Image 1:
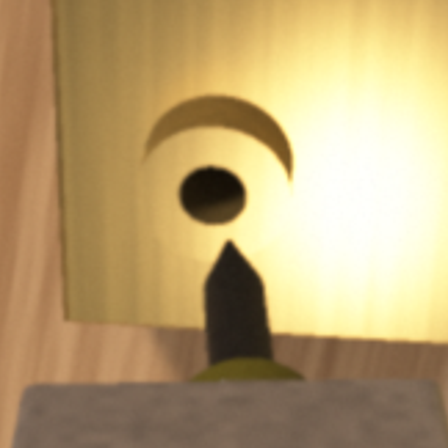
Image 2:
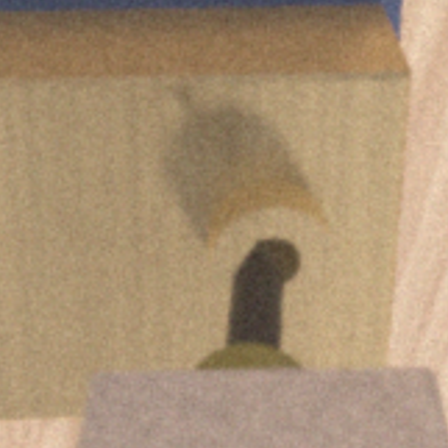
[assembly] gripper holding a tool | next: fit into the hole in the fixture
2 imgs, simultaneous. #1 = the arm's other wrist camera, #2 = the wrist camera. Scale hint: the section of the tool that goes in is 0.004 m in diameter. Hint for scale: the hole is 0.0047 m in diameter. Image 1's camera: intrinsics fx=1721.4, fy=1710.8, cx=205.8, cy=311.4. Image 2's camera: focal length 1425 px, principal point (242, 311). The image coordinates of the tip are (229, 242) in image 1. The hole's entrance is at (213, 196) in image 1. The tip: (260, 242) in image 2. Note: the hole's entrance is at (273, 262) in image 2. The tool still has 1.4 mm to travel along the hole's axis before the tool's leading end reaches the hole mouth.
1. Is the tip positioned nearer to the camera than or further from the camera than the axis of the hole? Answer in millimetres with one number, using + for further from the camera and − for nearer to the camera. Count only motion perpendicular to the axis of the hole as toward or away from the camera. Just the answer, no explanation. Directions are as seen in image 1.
+2.6
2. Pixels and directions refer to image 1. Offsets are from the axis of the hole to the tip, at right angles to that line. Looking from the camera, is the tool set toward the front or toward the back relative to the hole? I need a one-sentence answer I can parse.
It is set toward the back.
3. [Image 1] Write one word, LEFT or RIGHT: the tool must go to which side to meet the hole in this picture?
LEFT
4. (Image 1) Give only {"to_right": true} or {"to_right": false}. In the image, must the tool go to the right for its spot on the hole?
{"to_right": false}
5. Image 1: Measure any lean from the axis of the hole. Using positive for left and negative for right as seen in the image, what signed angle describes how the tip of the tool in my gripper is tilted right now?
7°
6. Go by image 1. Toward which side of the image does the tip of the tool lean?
Left
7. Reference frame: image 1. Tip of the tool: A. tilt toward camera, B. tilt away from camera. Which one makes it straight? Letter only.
A
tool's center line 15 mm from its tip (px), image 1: (241, 367)
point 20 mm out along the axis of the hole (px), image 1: (183, 364)
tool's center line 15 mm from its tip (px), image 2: (253, 349)
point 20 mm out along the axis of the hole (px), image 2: (301, 406)
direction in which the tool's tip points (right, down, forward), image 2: [0.05, -0.56, 0.83]
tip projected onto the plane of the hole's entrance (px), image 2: (258, 233)
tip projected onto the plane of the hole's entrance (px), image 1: (230, 232)
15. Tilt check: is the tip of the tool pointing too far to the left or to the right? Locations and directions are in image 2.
right
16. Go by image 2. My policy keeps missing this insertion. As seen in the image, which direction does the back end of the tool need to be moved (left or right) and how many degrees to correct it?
Right, 7 degrees
